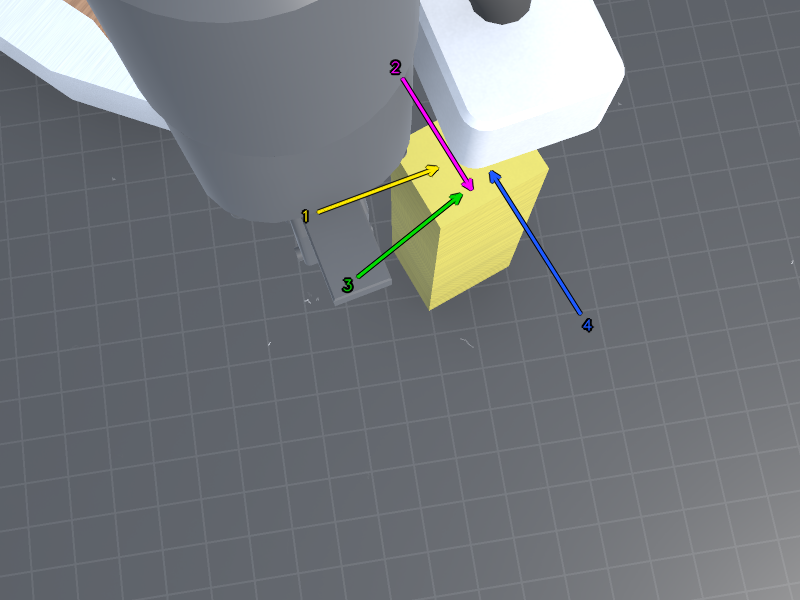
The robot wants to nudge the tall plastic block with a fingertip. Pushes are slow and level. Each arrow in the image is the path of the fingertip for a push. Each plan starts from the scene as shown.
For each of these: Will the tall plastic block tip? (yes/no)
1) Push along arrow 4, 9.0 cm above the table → yes
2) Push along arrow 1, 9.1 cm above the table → yes
